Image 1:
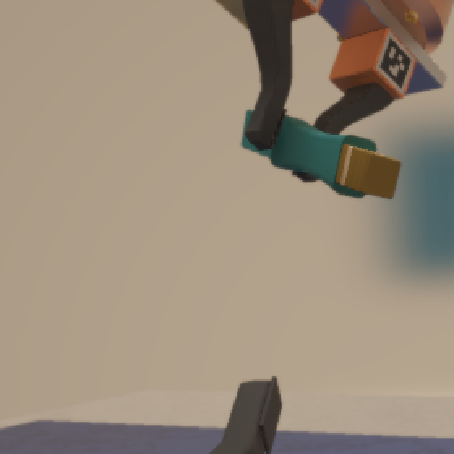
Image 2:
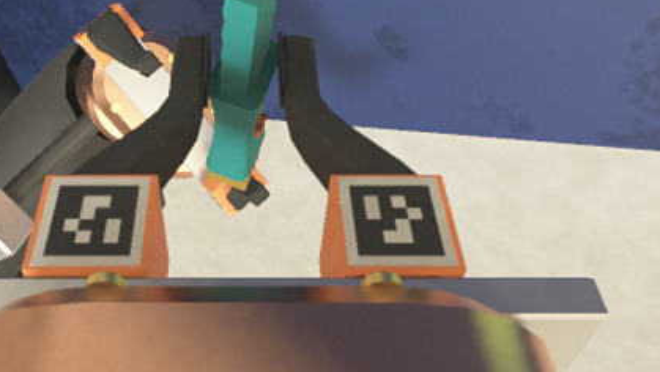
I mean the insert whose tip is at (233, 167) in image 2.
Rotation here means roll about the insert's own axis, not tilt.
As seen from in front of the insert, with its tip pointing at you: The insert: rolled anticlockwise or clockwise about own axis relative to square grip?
anticlockwise

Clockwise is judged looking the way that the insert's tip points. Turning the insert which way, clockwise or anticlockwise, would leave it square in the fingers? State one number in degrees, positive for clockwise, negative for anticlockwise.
-21
